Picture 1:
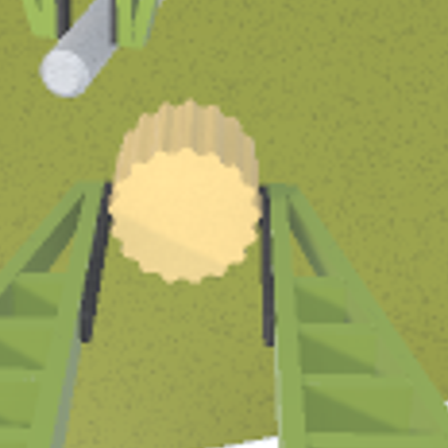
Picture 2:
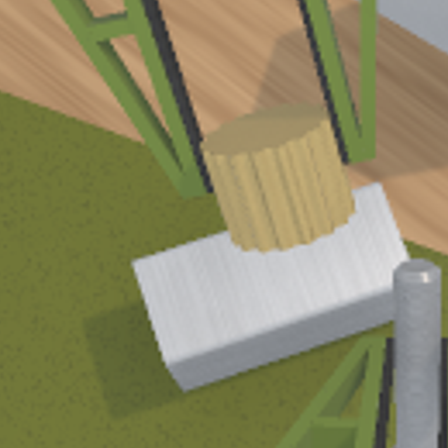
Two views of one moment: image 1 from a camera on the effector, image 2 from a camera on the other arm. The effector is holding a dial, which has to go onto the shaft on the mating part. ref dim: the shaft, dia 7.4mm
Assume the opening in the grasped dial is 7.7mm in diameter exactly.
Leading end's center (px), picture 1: [188, 165]
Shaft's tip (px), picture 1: [62, 77]
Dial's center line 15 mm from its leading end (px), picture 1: [184, 214]
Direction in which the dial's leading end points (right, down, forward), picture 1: [0.02, -0.46, 0.89]
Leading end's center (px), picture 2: [293, 222]
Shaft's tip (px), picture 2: [417, 265]
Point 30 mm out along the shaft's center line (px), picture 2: [415, 70]
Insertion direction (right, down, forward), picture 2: [0.00, 0.88, 0.48]
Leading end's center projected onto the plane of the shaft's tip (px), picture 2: [294, 238]
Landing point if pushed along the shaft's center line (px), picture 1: [192, 157]

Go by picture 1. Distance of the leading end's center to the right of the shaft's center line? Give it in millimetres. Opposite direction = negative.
+19.5

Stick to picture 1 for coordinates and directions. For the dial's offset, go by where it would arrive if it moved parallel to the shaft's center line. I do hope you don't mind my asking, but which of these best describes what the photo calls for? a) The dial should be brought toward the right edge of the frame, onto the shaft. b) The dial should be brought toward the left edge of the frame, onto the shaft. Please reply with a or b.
b

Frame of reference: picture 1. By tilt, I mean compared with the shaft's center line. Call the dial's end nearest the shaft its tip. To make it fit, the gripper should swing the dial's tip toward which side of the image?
Right

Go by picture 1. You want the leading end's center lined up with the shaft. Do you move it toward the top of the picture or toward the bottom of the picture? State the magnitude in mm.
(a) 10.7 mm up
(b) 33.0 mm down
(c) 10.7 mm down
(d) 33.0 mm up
a

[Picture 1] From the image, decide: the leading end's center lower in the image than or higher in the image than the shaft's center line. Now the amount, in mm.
Lower, 10.7 mm
